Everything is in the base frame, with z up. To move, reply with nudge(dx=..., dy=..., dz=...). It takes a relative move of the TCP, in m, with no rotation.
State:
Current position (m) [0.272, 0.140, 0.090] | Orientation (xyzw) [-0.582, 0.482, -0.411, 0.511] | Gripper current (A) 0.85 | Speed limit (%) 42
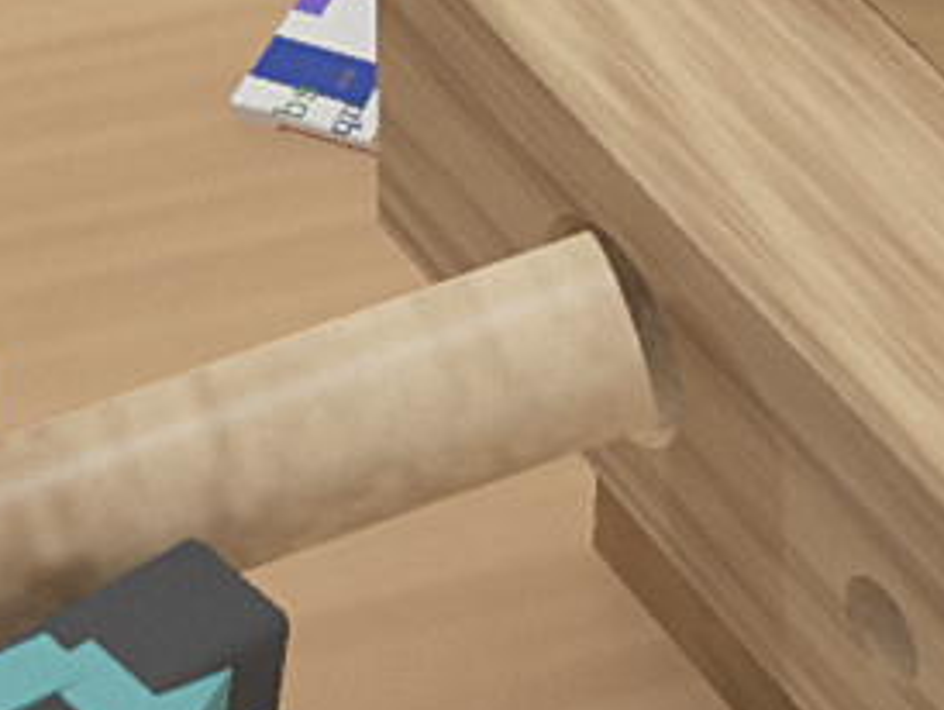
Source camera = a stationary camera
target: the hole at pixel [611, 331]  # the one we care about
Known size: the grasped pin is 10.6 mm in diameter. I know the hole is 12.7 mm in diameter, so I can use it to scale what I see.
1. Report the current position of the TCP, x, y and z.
[0.272, 0.140, 0.090]
